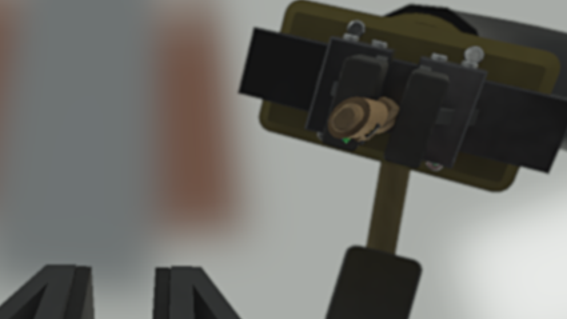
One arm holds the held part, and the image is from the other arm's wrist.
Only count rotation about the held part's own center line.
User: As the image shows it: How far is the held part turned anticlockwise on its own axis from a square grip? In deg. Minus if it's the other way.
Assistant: -31.1
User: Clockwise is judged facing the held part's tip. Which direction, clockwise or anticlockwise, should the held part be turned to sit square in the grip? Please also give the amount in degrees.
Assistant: 31.1 degrees anticlockwise
